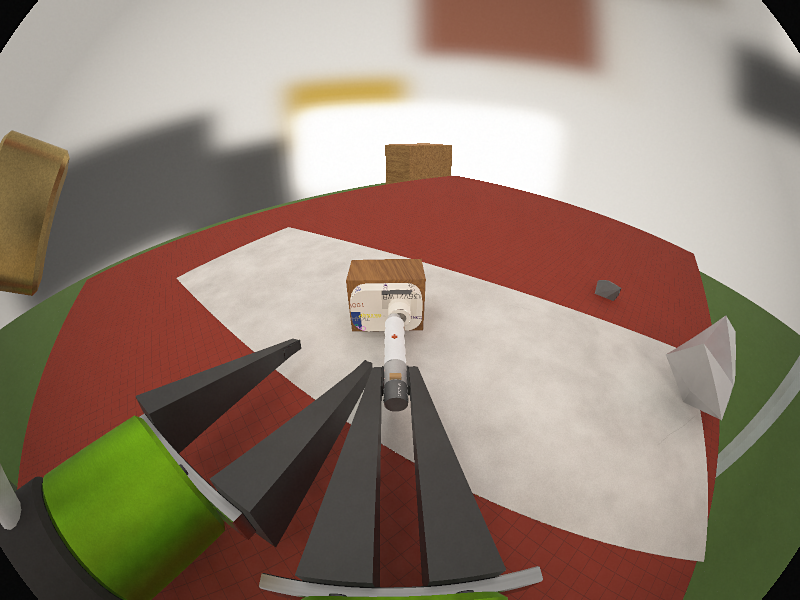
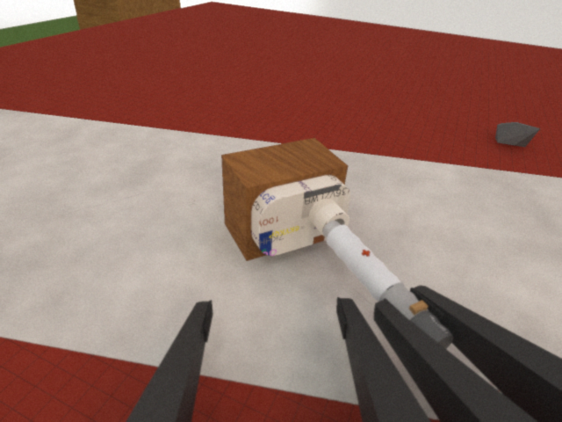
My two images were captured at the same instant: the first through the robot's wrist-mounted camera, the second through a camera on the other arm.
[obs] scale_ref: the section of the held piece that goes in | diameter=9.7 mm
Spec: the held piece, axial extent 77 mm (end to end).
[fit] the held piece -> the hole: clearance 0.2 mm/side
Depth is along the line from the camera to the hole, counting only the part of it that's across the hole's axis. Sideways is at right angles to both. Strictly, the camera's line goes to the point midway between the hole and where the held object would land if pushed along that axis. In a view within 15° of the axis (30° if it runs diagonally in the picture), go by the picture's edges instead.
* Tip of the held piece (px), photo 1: (394, 318)
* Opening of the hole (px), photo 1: (399, 318)
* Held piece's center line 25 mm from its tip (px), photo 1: (394, 341)
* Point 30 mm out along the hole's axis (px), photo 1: (400, 346)
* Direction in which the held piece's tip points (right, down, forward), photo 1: [-0.03, -0.54, 0.84]
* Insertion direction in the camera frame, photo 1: [-0.03, -0.54, 0.84]
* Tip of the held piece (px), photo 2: (330, 227)
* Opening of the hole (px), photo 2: (336, 226)
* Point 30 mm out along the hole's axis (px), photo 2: (371, 263)
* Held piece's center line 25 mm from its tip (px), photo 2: (358, 258)
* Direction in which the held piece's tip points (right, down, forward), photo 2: [-0.44, -0.55, 0.71]
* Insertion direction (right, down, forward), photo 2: [-0.44, -0.55, 0.71]
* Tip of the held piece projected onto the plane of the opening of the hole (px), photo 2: (330, 227)
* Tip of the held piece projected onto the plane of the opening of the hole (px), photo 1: (394, 318)

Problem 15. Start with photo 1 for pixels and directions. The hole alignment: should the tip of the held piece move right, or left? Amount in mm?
3.8 mm right

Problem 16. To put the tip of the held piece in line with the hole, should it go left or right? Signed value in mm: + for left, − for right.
-3.8
